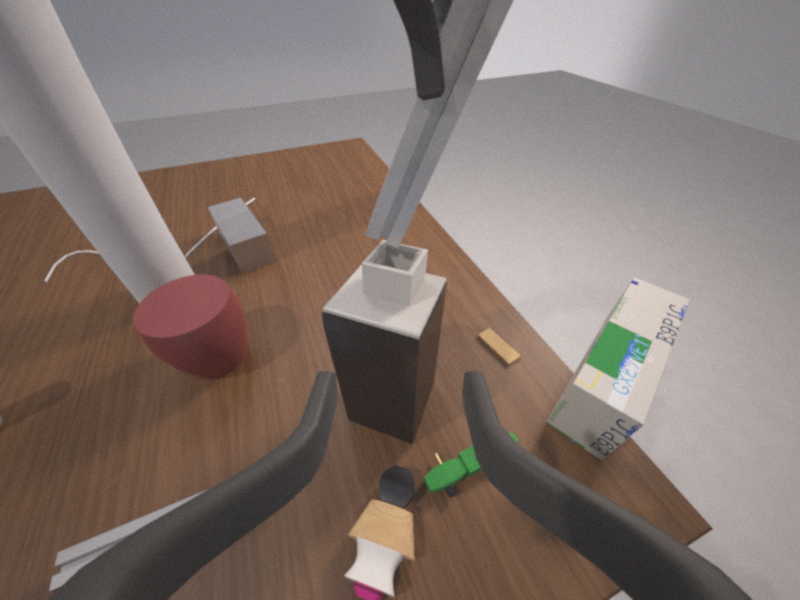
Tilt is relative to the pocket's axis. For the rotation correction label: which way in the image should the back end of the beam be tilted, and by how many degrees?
Left, 19.5°
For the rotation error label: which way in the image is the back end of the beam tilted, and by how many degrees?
Right, 19.5°
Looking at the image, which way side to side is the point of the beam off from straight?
Left
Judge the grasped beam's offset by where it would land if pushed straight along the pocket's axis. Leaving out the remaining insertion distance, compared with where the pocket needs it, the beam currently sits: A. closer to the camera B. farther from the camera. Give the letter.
B
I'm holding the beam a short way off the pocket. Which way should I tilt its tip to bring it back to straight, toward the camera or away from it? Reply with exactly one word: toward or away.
toward
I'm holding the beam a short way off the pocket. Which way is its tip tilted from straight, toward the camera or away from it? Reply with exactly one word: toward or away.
away
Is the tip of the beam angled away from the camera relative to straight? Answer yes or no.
yes
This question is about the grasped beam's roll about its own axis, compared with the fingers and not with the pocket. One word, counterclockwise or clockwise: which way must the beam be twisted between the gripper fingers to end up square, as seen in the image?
clockwise
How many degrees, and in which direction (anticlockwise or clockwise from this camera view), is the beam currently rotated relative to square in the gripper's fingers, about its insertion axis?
15.5°, anticlockwise
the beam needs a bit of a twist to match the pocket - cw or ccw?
cw
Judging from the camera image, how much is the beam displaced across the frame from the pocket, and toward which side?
7.6 mm toward the left
